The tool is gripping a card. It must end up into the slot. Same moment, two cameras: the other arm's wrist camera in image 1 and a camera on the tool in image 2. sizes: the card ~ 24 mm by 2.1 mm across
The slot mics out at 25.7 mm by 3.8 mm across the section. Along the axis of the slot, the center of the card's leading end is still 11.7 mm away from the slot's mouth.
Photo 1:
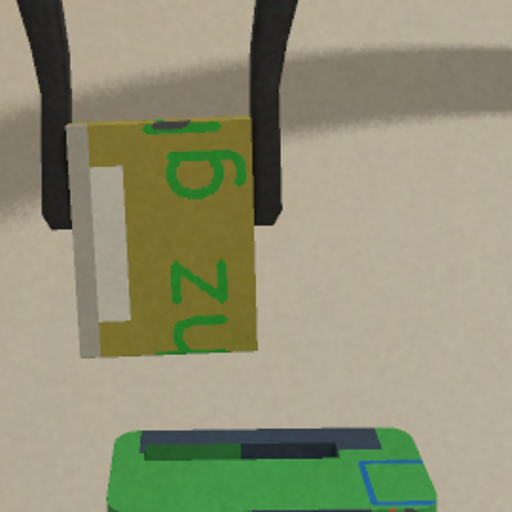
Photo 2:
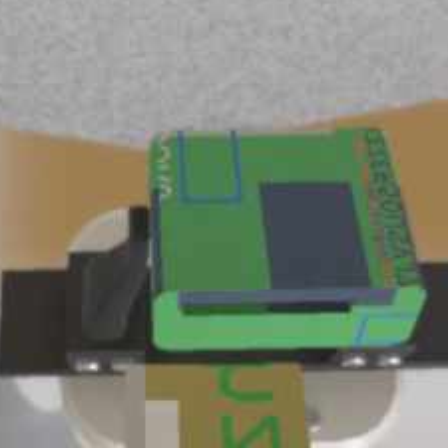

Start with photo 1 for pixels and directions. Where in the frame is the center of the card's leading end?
(169, 352)

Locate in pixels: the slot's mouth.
(241, 451)

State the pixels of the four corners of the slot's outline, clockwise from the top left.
(145, 445), (335, 442), (340, 458), (143, 461)

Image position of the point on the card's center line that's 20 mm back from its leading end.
(162, 209)

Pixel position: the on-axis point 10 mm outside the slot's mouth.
(240, 382)

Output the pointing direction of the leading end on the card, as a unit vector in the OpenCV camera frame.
[0.04, 0.98, 0.17]

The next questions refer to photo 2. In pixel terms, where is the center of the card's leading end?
(212, 367)

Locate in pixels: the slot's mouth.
(267, 308)

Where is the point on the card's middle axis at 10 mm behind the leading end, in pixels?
(216, 439)

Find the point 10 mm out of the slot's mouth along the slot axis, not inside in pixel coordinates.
(275, 373)

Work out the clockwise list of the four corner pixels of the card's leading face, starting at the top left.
(125, 363), (300, 363), (298, 371), (125, 371)

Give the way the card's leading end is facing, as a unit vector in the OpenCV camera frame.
[0.00, -0.65, 0.76]

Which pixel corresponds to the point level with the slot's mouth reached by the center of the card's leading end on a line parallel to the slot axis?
(206, 290)

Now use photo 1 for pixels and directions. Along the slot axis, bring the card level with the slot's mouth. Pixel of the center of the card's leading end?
(170, 429)

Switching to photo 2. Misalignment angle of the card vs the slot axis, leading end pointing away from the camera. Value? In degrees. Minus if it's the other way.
4

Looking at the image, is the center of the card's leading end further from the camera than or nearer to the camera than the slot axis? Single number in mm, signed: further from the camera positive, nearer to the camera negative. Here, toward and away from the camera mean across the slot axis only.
-6.9

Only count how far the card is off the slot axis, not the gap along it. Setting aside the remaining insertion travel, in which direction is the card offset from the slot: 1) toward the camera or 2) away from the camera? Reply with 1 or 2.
1

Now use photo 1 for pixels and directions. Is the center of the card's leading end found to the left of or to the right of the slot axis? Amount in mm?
Left, 9.5 mm

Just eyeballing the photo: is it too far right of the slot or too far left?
It's too far left.
